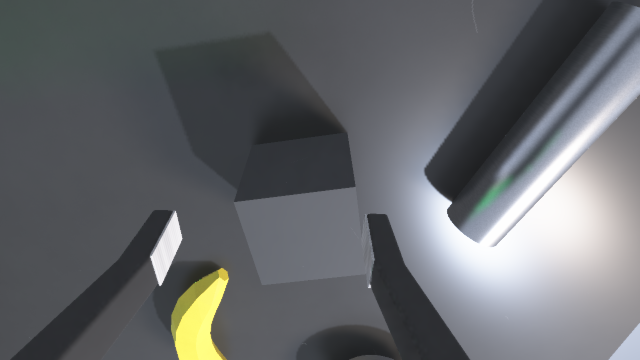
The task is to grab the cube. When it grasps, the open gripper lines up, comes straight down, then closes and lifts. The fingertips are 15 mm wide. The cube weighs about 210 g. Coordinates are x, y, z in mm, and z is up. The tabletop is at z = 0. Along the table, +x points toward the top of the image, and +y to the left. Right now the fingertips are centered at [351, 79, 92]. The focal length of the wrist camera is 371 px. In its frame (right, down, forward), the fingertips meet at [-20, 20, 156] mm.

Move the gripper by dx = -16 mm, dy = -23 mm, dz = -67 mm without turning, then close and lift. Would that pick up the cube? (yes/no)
no
